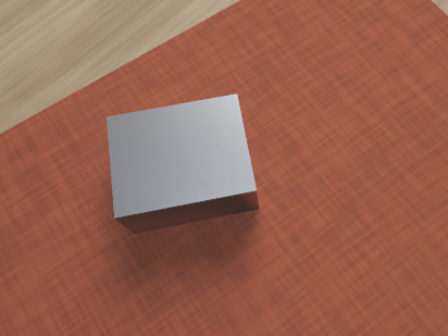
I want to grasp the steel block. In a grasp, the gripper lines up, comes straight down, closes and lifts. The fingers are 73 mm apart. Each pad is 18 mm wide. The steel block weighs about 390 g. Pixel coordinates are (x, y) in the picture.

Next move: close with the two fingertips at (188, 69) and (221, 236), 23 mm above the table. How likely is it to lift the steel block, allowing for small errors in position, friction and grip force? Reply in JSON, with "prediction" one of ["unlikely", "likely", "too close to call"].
{"prediction": "too close to call"}
